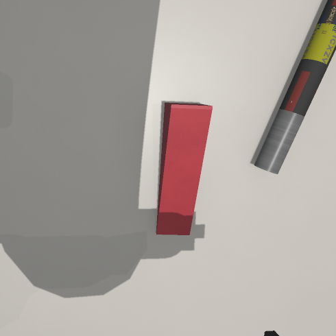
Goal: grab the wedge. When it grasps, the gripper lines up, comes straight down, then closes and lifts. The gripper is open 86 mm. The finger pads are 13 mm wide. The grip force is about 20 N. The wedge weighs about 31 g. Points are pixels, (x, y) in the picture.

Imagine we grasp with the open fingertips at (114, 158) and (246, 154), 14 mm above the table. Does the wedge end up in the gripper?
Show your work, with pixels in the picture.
Way in: clear.
The fingers overlap it by 6 mm from their tips.
Width at the pads: 24 mm
Once gripped, the pads press on it head-on.
Weight: about 31 g
Center of mass: (181, 156), 2 mm horizontally from the middle of where it's gripped
The pads can hold that.
Answer: Yes
